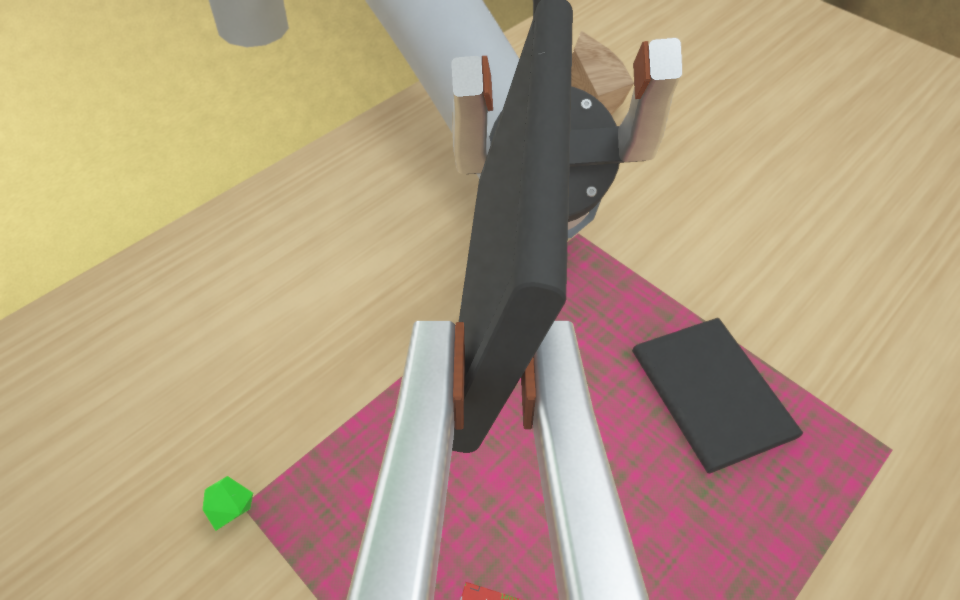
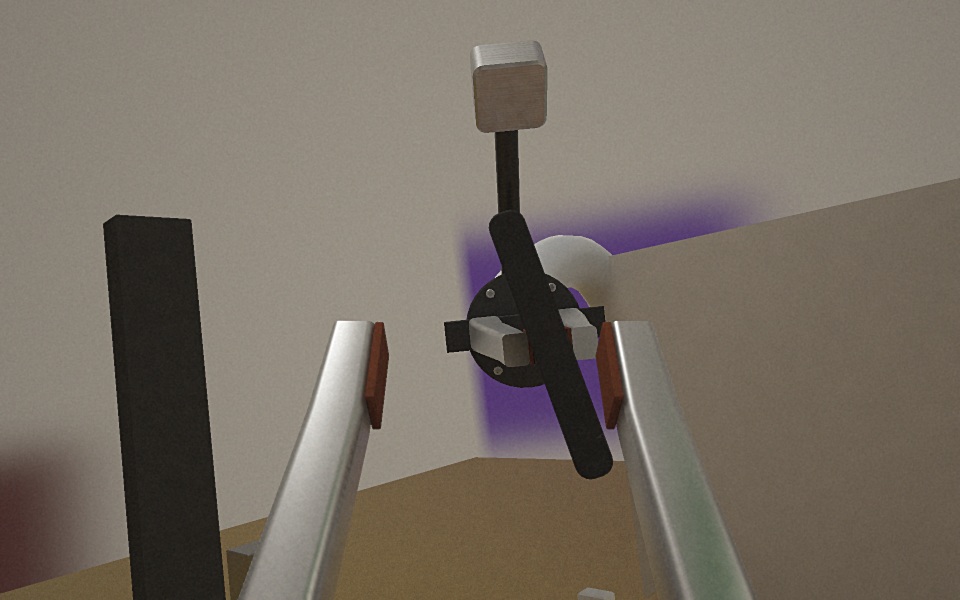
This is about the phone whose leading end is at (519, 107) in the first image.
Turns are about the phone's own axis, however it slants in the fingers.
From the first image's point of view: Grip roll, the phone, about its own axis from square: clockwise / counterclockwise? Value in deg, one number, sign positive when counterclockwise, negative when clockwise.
-14
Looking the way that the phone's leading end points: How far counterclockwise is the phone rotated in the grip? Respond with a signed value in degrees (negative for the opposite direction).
-14
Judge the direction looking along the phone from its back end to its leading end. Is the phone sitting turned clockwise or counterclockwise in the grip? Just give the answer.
Clockwise
